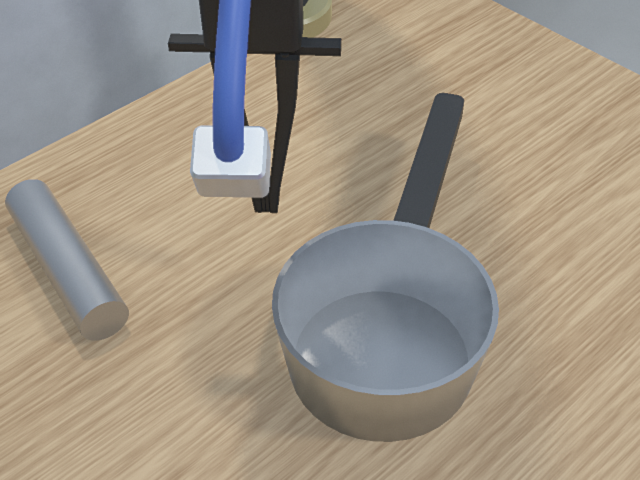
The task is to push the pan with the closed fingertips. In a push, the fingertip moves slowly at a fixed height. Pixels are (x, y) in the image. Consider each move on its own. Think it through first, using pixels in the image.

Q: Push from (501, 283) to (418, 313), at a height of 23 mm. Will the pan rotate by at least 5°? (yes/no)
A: Center of mass: (386, 325)
Looking along the push, its line passes 1 mm right of the center of mass.
That leaves almost no lever to turn it.
Answer: no

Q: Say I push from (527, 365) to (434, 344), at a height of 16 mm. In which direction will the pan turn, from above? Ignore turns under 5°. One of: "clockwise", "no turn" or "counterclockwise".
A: Center of mass: (386, 325)
The line of the push goes through the center of mass.
That leaves almost no lever to turn it.
Answer: no turn
